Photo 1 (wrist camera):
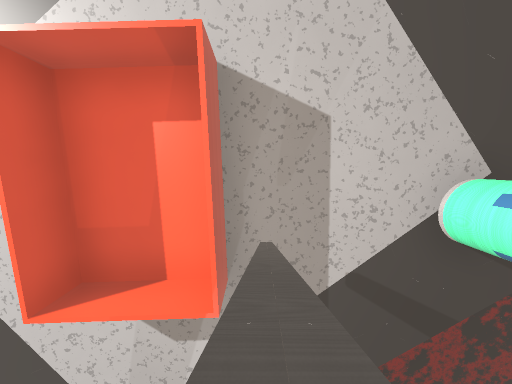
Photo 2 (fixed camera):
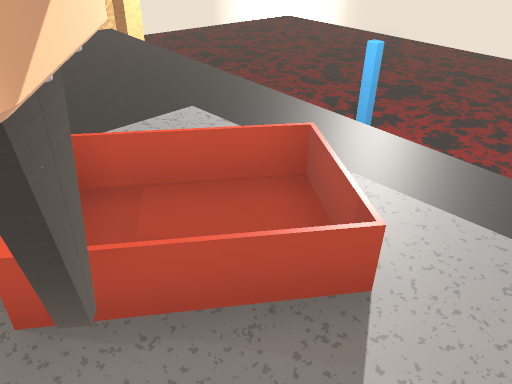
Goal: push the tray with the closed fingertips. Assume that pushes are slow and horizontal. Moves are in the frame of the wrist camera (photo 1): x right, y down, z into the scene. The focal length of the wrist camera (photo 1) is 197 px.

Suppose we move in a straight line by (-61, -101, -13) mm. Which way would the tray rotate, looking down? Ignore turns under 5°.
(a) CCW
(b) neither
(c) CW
a

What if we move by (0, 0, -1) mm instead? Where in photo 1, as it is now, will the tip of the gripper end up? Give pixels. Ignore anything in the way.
(265, 250)
